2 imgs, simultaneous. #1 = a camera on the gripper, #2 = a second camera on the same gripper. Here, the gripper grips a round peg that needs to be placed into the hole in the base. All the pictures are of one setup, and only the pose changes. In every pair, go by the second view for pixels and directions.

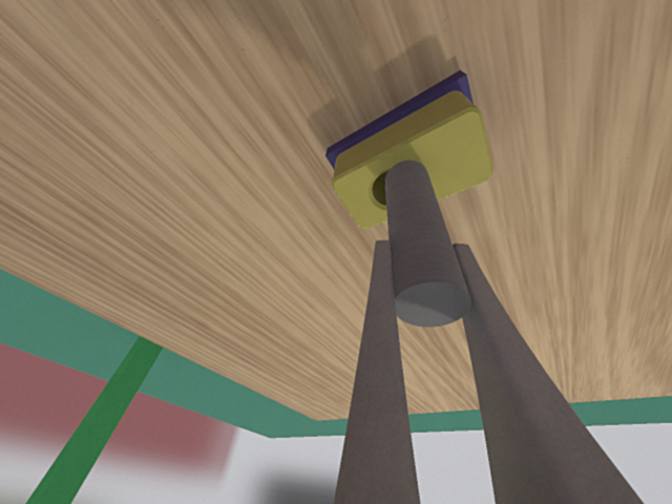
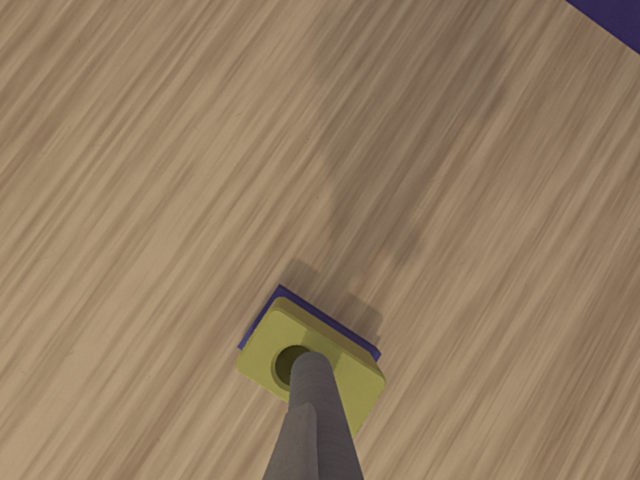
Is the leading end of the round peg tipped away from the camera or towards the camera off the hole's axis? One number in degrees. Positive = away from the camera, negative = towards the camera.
2
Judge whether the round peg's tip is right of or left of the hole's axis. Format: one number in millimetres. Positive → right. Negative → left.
9
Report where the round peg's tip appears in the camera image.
[311, 372]

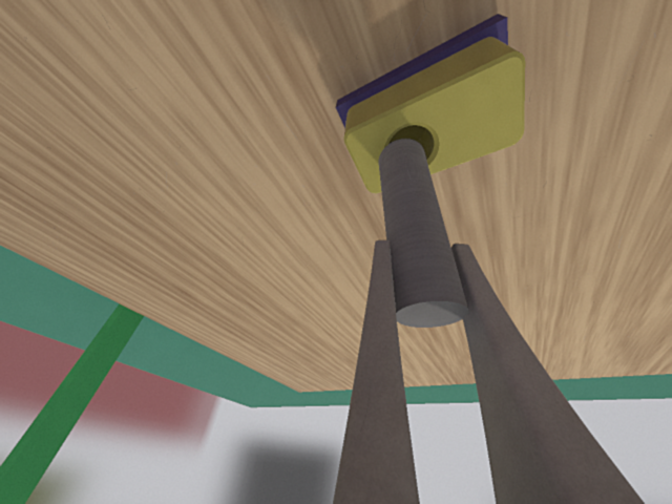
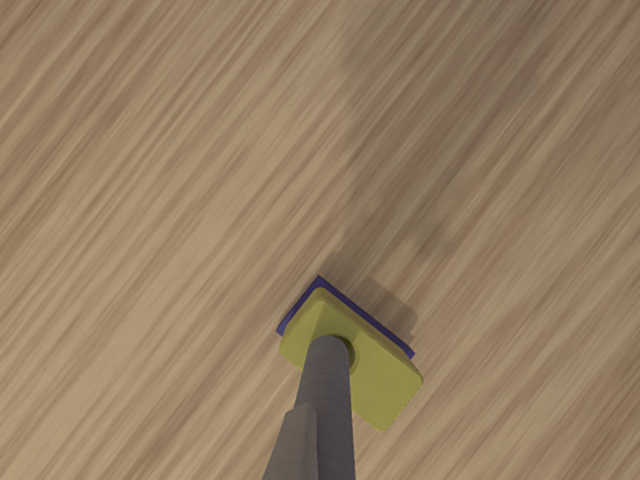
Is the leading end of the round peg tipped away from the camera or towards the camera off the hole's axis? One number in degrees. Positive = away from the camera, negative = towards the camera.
-5
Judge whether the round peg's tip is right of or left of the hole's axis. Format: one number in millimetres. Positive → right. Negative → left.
-4
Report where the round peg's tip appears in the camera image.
[327, 355]
